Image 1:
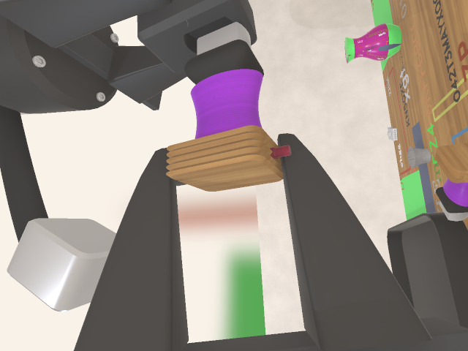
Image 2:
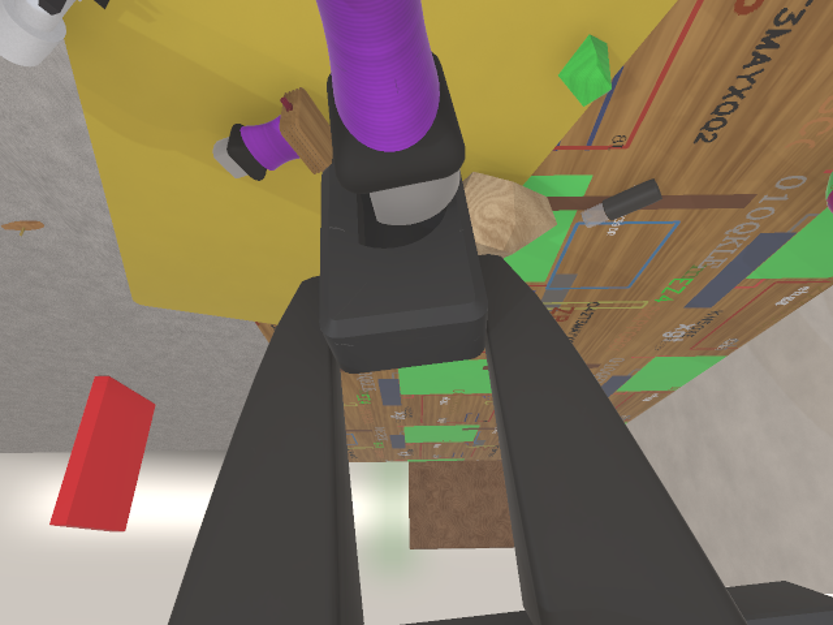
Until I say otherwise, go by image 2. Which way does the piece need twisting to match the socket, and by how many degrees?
Clockwise, 3°
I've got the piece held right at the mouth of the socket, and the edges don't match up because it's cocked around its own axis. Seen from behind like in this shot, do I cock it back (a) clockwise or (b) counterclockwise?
a
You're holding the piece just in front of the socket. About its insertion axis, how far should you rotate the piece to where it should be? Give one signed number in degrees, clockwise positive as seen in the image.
+3°
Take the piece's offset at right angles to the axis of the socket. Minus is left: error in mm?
3 mm
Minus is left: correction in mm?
-3 mm
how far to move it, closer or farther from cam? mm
closer, 4 mm
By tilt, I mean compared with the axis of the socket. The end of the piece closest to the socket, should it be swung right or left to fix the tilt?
It should be swung left.
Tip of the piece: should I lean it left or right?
Left.
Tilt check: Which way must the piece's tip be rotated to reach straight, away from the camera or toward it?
The tip must be rotated 3° toward the camera.
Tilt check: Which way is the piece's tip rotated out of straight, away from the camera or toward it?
The tip is rotated 3° away from the camera.
